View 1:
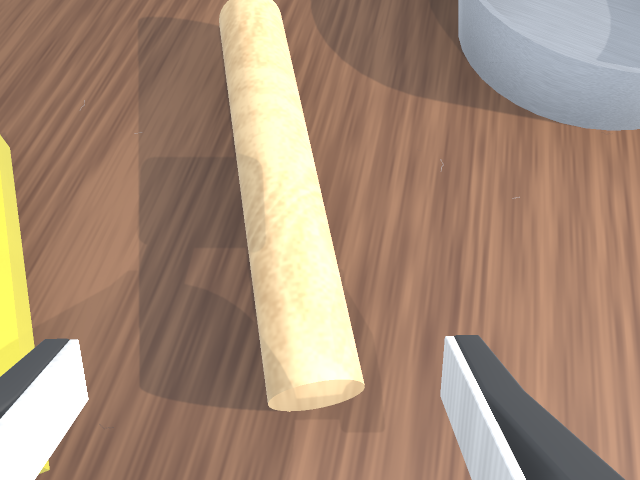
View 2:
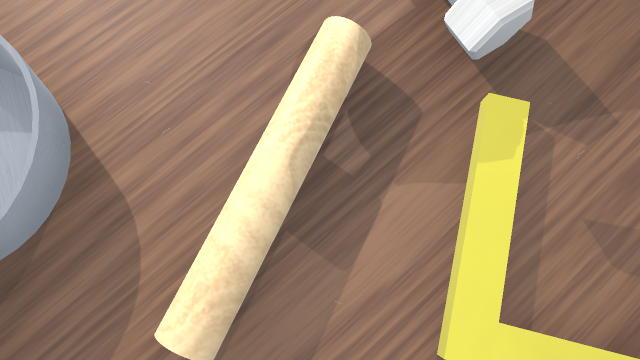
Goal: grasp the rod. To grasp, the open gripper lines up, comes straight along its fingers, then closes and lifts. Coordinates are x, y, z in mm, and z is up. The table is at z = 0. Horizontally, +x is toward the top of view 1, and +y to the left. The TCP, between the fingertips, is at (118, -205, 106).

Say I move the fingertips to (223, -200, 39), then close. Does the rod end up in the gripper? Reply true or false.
false

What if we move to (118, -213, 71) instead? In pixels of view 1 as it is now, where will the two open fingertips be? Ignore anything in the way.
(173, 414) and (446, 412)
